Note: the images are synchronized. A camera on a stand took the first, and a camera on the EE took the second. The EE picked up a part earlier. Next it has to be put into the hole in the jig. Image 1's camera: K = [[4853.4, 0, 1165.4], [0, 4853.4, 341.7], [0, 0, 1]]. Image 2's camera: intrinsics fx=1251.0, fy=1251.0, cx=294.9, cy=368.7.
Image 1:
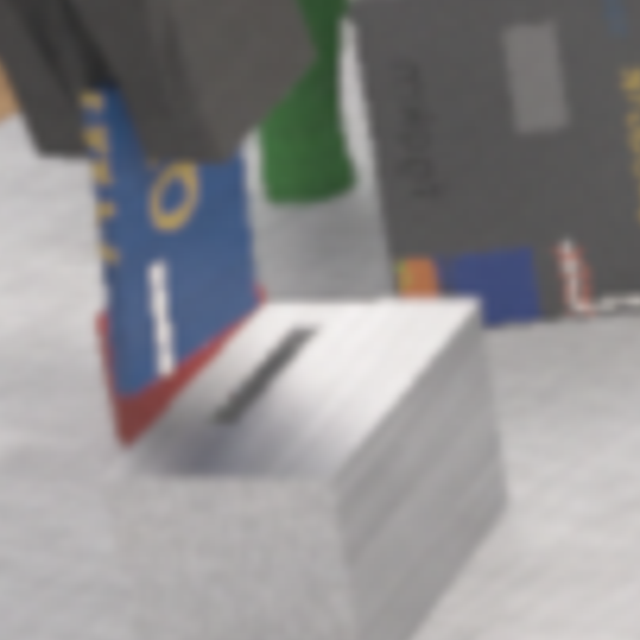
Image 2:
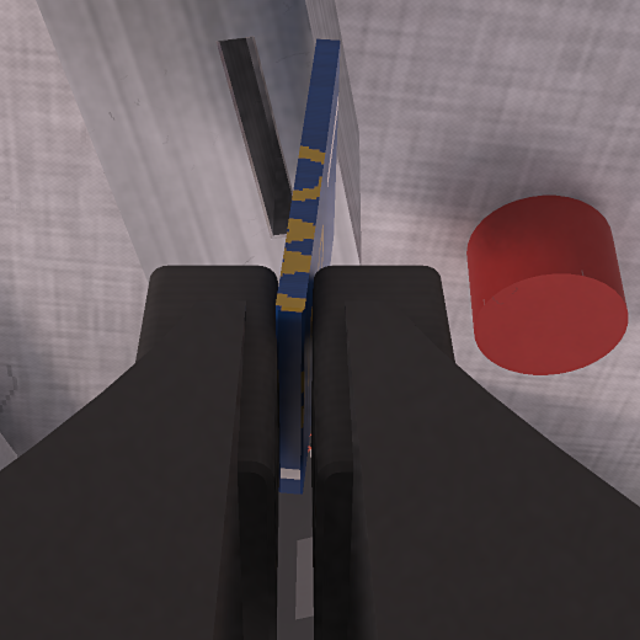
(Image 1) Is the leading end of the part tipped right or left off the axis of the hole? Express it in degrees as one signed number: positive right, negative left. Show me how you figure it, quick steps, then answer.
Leading end at (188, 351)
20 mm back along its center line: (170, 168)
If it were straight, that would be at (154, 167)
The difference has a component of 15.0 px right
At about 10.19 px/mm, that's 15.0 / 10.19 = 1.5 mm
Its tail end leans asin(1.5 / 20) = 4° that way, so its leading end points left
Final answer: -4

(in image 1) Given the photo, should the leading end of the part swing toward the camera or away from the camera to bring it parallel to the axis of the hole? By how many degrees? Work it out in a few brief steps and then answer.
If it were straight, the part would be seen about 69° from end-on
It's seen about 67° from end-on
Its tail end leans 69 - 67 = 2° toward the camera, so its leading end points away from the camera
Final answer: Toward, 2°

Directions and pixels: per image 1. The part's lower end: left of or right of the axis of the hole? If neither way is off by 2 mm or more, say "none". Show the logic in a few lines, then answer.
Leading end at (188, 351), hole at (263, 374)
Gap along the axis ≈ 3.6 mm
Pushed straight in, it lands at (194, 384)
Its miss has a component of 69.6 px left
Scale that way ≈ 9.99 px/mm
Offset = 69.6 / 9.99 = 7.0 mm
Final answer: Left

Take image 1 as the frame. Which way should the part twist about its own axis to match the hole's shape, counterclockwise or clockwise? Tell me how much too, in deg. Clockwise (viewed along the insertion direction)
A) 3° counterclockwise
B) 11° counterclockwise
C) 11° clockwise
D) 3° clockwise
B
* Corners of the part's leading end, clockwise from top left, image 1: (114, 395), (242, 307), (259, 310), (132, 398)
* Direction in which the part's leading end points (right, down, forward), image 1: [0.01, 0.92, 0.39]
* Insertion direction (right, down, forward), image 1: [0.09, 0.92, 0.37]
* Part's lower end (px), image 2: (326, 143)
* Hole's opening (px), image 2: (263, 145)
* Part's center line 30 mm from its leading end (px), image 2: (292, 391)
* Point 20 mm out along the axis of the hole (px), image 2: (254, 293)
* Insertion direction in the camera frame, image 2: [0.02, -0.77, 0.64]
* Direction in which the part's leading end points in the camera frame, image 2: [0.10, -0.77, 0.63]
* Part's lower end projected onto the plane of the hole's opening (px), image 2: (326, 119)

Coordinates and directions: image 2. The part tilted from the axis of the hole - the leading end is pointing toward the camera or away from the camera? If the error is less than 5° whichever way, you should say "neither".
neither
